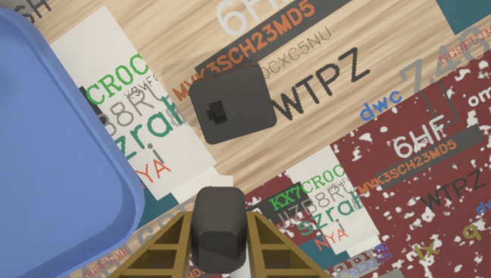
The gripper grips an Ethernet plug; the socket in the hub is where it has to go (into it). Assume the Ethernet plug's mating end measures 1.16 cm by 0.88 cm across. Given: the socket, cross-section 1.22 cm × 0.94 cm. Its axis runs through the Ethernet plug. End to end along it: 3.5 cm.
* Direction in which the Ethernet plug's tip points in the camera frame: [0.04, -0.18, 0.98]
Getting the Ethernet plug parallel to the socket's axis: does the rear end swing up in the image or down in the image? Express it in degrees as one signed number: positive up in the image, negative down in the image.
-3
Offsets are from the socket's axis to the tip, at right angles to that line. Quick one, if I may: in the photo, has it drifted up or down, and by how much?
Down, 4.3 mm
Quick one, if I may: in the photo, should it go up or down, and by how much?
Up, 4.3 mm
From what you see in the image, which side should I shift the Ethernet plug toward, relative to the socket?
The left
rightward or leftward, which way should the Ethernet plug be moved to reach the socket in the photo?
leftward
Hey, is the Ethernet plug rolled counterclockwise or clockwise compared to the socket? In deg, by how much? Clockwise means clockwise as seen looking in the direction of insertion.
Clockwise, 18°
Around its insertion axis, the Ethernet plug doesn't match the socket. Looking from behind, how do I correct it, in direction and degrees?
Counter-clockwise by 18°
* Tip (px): [222, 192]
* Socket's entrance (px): [218, 112]
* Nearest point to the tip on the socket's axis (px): [204, 179]
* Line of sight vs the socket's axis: 14°
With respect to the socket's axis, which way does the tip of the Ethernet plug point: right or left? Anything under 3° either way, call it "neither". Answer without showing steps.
neither
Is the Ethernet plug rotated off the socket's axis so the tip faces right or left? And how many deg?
0°
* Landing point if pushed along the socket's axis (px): [228, 120]
